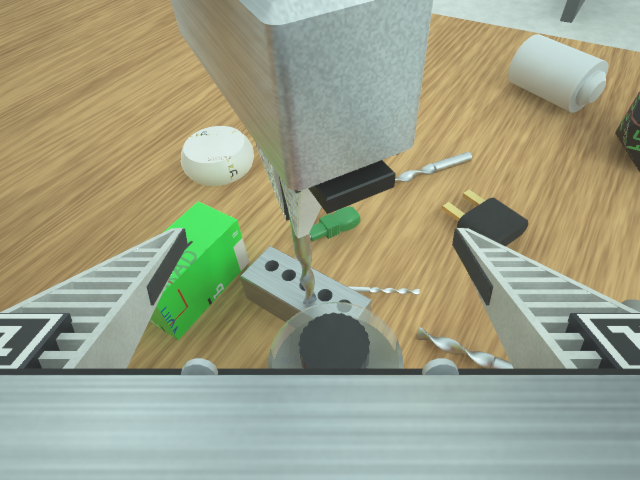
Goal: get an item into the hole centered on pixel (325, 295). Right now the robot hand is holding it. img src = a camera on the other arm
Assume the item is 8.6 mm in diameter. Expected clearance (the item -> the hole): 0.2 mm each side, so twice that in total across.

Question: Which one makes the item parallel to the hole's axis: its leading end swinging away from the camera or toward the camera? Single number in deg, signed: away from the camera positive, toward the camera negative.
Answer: 1
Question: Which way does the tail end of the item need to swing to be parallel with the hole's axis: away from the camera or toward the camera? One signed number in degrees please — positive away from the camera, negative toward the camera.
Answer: -1
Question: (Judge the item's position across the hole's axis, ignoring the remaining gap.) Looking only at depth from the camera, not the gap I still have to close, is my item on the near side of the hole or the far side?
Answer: It's on the near side.
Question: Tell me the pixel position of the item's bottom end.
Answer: (309,300)
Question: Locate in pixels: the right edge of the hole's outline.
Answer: (332,294)
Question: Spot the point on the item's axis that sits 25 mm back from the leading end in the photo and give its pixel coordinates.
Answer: (306,274)
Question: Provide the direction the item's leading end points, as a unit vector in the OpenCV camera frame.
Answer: [0.06, 0.67, 0.74]
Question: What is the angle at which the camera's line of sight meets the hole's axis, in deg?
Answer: 34
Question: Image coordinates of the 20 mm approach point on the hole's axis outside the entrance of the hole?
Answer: (323,275)
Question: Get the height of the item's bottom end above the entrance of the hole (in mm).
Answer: 0.2
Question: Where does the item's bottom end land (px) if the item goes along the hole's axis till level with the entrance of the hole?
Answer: (309,301)
